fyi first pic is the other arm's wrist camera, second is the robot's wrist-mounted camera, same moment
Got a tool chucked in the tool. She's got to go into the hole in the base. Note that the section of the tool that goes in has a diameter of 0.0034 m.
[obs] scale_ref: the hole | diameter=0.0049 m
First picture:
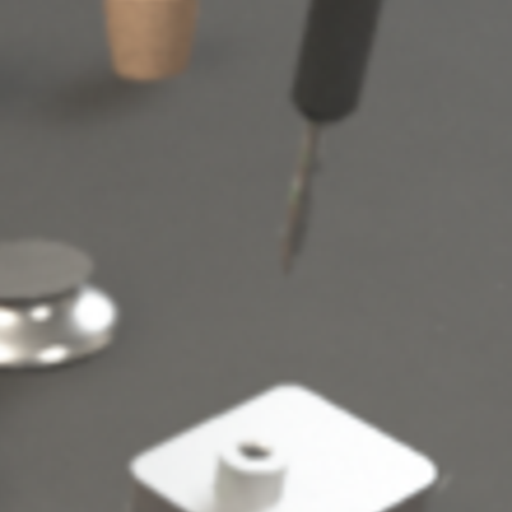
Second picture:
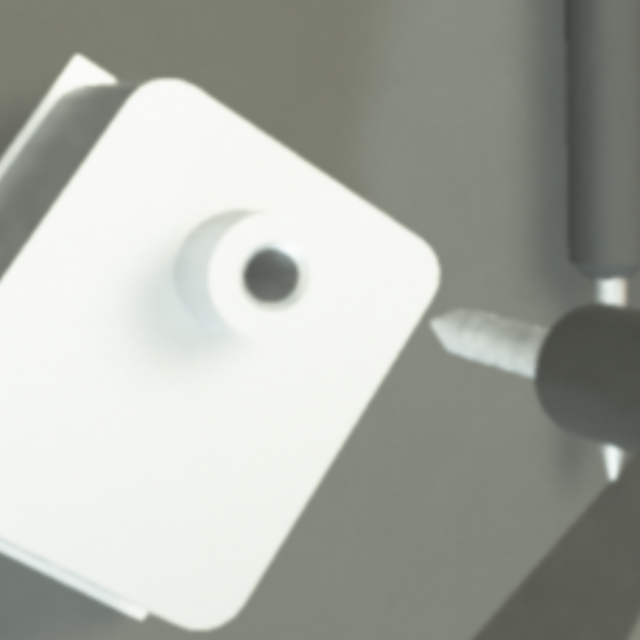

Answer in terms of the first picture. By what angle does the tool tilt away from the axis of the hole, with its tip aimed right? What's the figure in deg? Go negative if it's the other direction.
-3
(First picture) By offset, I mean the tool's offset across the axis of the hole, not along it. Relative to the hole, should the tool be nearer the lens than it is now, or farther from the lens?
Nearer
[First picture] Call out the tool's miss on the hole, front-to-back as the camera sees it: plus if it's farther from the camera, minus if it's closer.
+2.0 mm
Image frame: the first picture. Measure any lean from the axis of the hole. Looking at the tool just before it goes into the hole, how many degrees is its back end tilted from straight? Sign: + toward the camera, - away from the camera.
-3°
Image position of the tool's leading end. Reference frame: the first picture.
(285, 275)
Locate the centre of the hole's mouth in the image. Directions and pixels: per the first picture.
(254, 449)
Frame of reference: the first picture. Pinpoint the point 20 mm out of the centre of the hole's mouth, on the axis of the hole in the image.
(272, 339)
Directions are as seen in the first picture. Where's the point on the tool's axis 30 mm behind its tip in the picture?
(330, 73)
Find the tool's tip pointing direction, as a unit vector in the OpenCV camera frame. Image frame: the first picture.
[-0.07, 0.81, 0.59]
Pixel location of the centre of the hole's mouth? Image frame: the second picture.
(275, 276)
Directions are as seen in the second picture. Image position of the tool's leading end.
(434, 322)
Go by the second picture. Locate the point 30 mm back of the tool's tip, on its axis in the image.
(626, 378)
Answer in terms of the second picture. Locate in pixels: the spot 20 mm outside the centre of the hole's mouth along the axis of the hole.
(379, 288)
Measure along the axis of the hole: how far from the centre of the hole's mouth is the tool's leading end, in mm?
29.7 mm
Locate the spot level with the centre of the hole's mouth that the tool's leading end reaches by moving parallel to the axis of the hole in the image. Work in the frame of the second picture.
(272, 299)
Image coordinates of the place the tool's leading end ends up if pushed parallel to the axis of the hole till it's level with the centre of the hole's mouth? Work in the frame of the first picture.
(258, 442)
